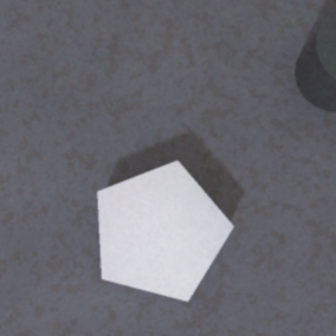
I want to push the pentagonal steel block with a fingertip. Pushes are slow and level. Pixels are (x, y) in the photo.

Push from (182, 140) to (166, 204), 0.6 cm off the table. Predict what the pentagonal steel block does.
It slides along with almost no turn.
